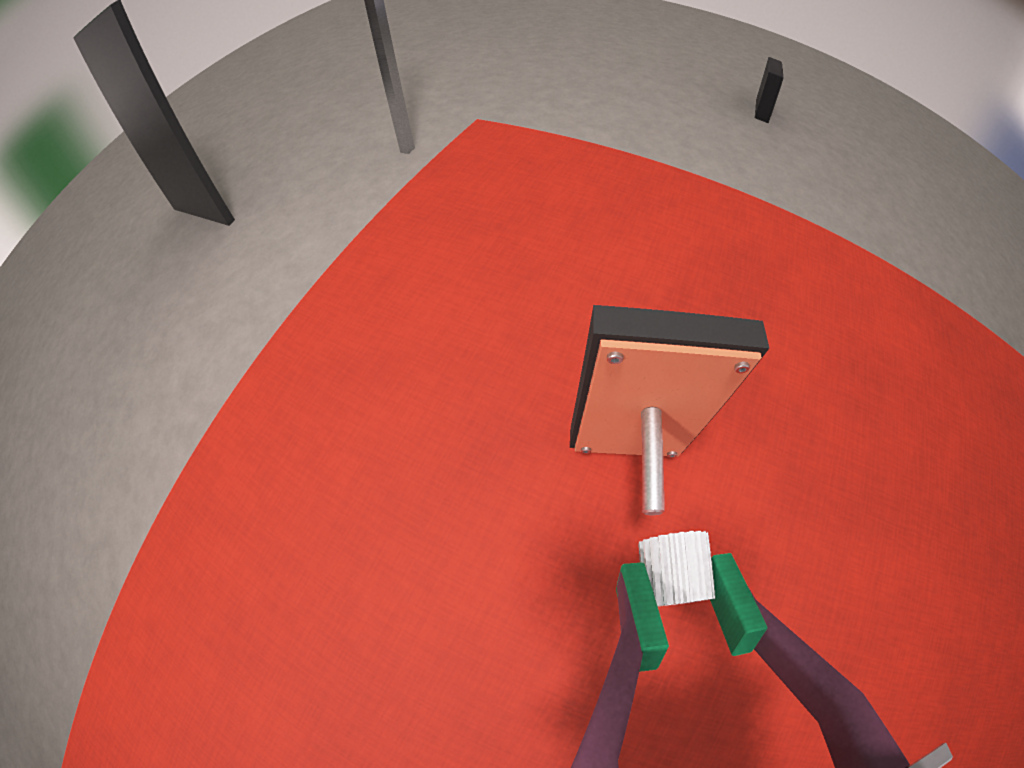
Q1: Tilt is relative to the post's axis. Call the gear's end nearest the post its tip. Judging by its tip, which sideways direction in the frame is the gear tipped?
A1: Left
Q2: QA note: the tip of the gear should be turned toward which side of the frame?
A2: Right
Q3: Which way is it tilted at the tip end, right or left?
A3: left
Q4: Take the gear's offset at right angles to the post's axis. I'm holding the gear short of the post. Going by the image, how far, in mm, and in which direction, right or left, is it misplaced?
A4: 7.0 mm, right
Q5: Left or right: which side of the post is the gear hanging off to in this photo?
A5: right
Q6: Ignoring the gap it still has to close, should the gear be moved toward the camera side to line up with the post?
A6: No
